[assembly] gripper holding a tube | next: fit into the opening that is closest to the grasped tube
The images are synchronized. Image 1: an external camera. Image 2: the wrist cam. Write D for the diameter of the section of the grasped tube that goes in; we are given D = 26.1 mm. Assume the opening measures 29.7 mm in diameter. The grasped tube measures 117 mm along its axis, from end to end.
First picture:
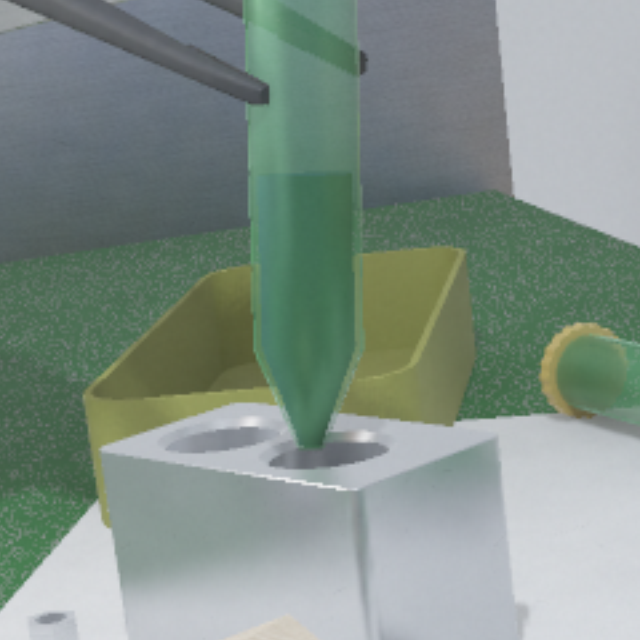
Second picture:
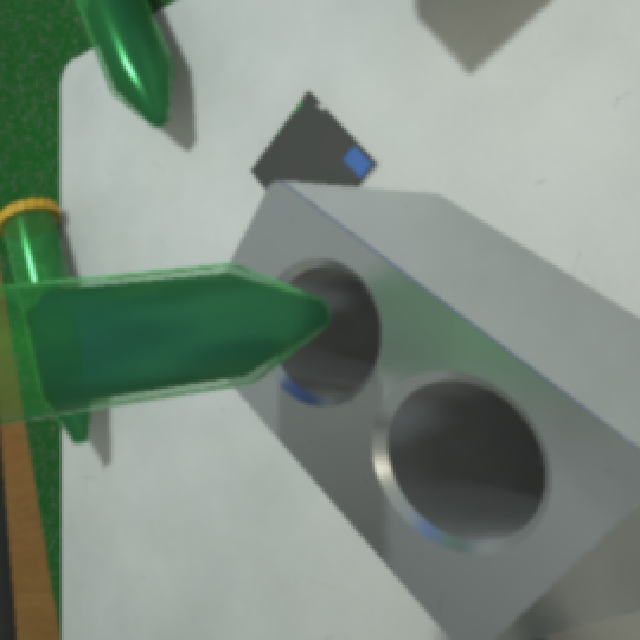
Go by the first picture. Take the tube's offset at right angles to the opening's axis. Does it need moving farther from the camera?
Yes.
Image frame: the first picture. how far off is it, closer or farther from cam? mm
closer, 3.7 mm
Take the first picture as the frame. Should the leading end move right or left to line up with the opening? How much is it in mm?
Right, 4.0 mm
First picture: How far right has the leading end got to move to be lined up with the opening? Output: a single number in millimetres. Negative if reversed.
4.0
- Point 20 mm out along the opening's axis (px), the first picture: x=318, y=368
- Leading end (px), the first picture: x=311, y=447
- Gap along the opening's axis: 1.9 mm
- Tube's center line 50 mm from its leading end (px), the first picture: x=306, y=237
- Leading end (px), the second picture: x=320, y=313
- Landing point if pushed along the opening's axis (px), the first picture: x=311, y=455
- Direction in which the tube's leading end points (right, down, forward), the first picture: [0.03, 0.98, 0.18]
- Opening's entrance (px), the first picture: x=327, y=449
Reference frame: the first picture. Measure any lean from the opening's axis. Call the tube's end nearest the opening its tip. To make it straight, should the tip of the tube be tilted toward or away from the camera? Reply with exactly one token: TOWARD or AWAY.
AWAY
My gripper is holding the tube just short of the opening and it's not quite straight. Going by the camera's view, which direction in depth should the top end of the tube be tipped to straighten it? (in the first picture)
Toward the camera
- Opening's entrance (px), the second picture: x=315, y=332
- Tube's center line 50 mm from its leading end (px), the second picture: x=122, y=338
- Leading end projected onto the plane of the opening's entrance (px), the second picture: x=327, y=313
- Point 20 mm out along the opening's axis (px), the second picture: x=246, y=333
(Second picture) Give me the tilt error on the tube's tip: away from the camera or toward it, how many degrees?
Toward the camera, 5°
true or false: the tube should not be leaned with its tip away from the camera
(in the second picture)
false
